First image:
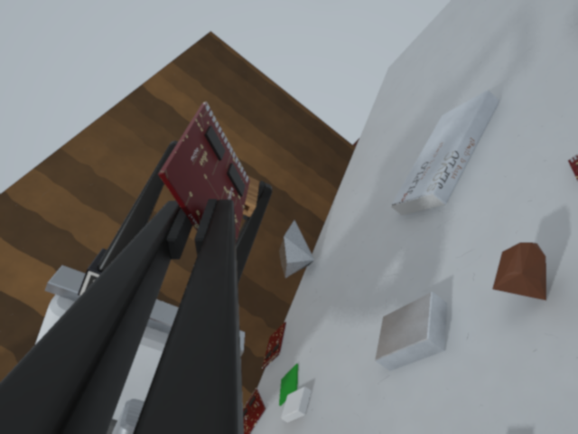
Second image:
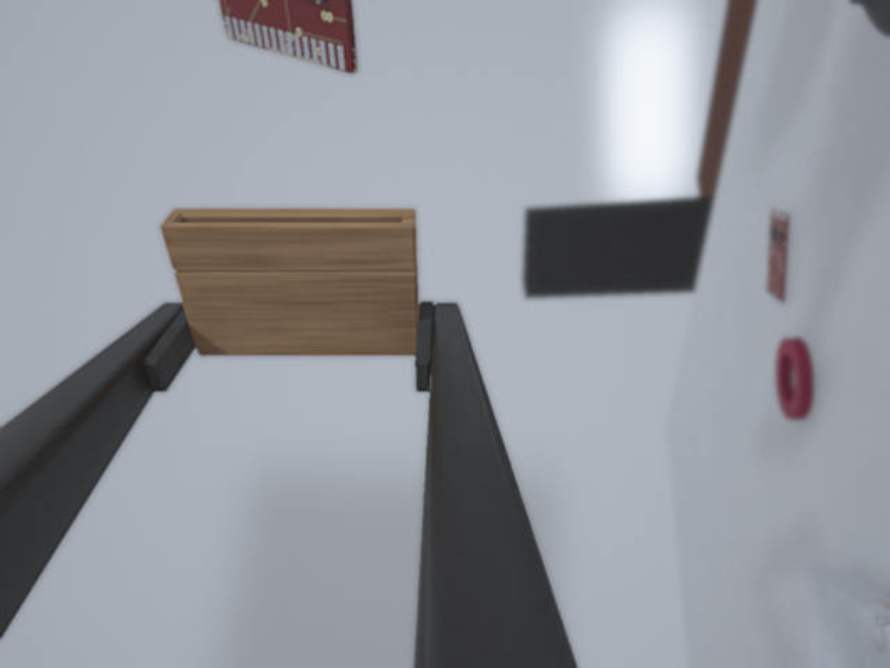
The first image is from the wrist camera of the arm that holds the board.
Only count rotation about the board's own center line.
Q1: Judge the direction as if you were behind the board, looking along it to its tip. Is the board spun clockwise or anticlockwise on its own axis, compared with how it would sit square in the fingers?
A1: anticlockwise

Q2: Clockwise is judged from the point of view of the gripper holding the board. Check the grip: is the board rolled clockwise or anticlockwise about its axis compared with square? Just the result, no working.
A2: anticlockwise

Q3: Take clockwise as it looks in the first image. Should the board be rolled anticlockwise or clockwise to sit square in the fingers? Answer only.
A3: clockwise

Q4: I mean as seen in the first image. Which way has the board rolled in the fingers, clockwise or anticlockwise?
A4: anticlockwise
